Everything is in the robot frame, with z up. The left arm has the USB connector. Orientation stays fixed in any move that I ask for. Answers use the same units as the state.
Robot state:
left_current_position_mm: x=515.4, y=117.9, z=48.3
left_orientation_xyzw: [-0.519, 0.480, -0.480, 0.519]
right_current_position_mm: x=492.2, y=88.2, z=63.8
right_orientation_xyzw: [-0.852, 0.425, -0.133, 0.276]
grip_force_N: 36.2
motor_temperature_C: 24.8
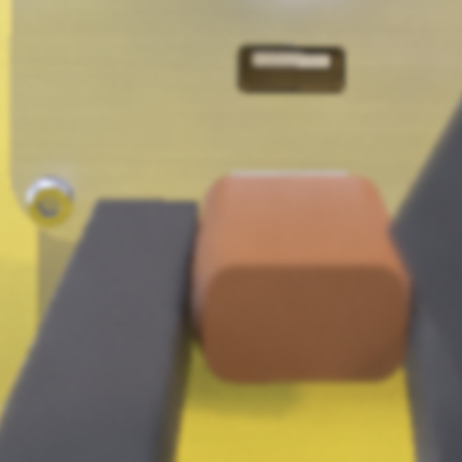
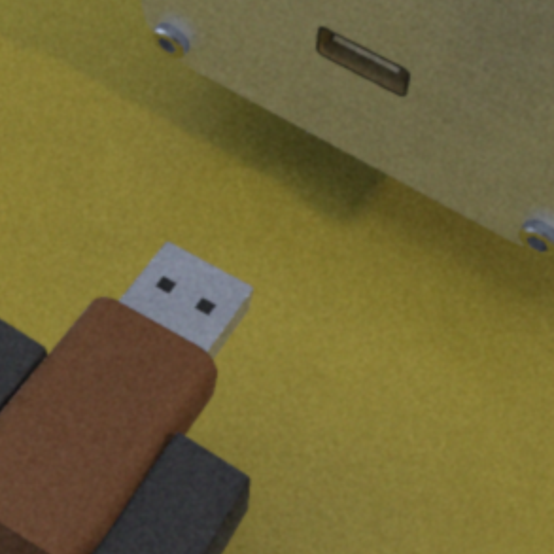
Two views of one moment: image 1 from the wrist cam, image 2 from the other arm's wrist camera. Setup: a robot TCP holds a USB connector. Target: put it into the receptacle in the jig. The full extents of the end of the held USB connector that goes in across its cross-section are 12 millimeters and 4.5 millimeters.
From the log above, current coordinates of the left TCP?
x=515.4, y=117.9, z=48.3
